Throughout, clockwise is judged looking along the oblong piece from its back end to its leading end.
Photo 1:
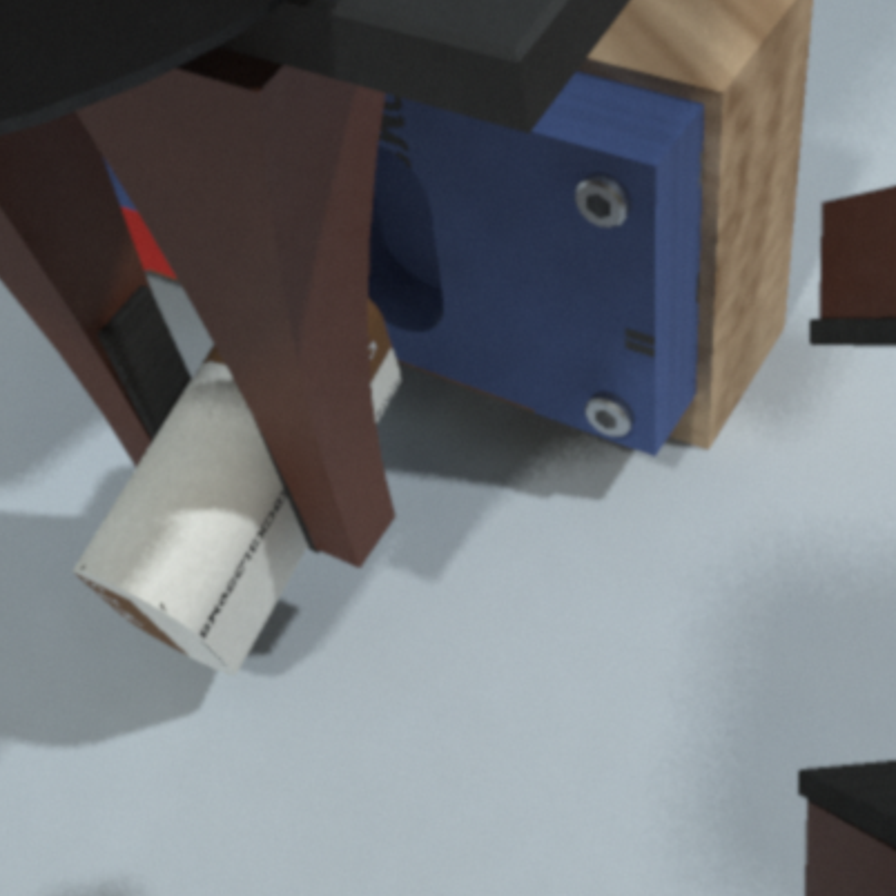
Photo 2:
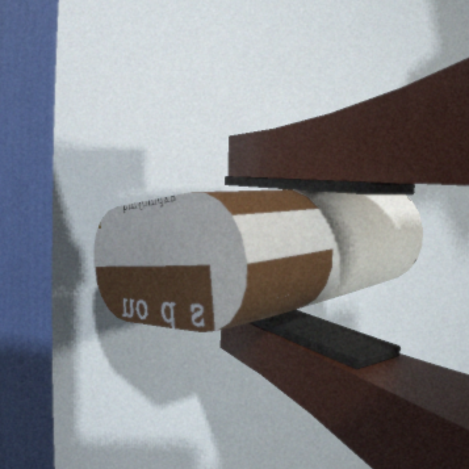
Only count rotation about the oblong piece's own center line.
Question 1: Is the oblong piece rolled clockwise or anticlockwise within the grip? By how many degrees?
10° clockwise
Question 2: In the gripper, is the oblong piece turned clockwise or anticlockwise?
Clockwise
